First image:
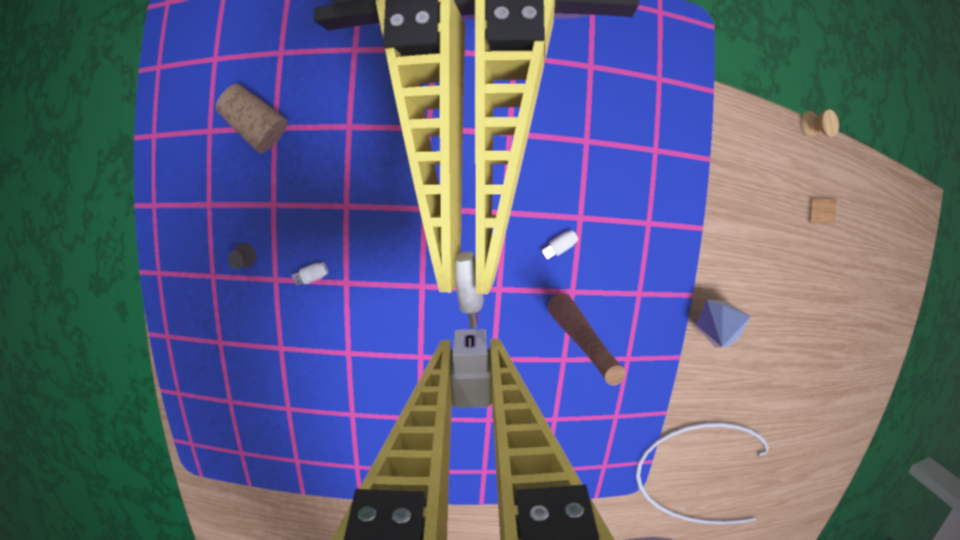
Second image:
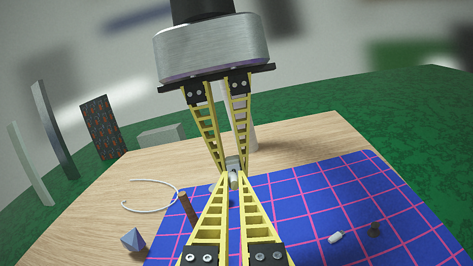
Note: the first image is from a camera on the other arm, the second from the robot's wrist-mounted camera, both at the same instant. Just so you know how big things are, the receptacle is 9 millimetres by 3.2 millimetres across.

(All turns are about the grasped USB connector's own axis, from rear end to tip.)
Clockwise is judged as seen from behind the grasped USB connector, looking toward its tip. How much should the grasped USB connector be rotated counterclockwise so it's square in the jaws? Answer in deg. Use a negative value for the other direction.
0

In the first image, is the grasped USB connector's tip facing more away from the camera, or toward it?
away
